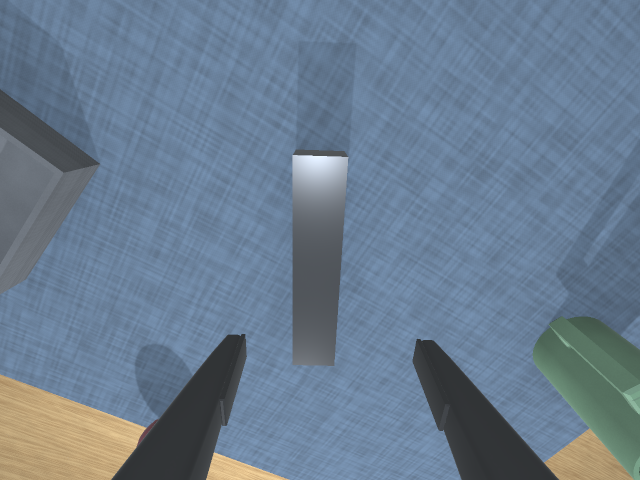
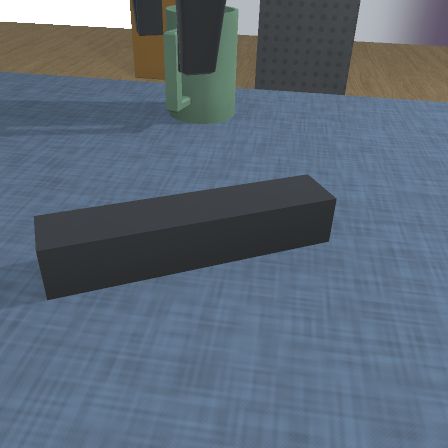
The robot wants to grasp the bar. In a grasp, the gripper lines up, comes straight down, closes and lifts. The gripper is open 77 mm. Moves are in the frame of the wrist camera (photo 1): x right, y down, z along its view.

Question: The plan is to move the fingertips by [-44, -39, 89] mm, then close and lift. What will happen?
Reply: A finger hits the bar on the way in.

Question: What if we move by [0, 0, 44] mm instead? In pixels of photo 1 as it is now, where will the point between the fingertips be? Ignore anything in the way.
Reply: [328, 322]

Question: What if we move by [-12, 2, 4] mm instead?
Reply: [304, 348]
